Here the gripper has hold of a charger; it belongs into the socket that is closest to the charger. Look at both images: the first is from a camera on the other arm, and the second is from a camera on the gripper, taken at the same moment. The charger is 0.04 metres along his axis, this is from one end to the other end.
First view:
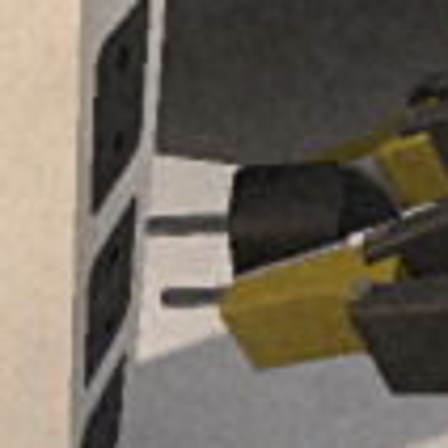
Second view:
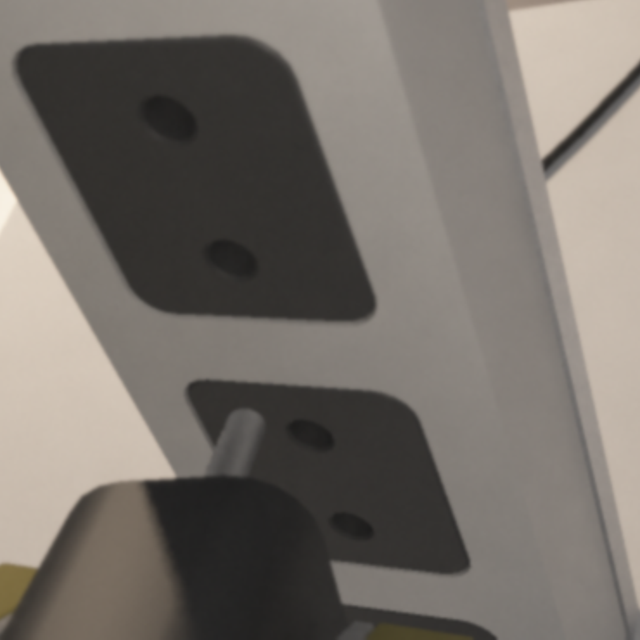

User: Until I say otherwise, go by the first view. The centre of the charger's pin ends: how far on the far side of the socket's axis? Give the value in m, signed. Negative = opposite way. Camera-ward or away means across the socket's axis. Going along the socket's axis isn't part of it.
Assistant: -0.0091
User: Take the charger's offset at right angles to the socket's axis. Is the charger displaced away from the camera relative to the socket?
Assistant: No
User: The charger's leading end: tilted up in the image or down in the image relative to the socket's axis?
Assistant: Down
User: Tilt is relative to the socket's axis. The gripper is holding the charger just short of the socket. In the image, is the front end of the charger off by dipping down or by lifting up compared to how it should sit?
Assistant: down
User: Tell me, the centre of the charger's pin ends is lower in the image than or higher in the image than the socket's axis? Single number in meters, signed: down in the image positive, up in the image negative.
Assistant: -0.0087
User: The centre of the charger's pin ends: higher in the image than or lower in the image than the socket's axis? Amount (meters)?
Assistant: 0.0087 m higher
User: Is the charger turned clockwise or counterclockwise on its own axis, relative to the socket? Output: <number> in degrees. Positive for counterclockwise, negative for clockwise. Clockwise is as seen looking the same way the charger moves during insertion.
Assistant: 0
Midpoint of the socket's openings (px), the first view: [110, 293]
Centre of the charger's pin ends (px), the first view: [155, 263]
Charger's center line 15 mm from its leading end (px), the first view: [226, 260]
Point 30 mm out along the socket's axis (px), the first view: [241, 329]
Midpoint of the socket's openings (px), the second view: [331, 483]
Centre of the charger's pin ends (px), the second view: [267, 488]
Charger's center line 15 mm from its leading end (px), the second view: [231, 588]
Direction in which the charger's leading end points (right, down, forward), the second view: [0.13, -0.42, 0.90]
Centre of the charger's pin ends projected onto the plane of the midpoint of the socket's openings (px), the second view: [296, 419]
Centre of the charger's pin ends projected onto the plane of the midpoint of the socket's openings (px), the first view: [112, 252]
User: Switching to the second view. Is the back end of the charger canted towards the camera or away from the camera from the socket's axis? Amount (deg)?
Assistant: 17 deg towards
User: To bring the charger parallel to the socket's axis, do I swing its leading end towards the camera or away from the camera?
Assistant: Towards
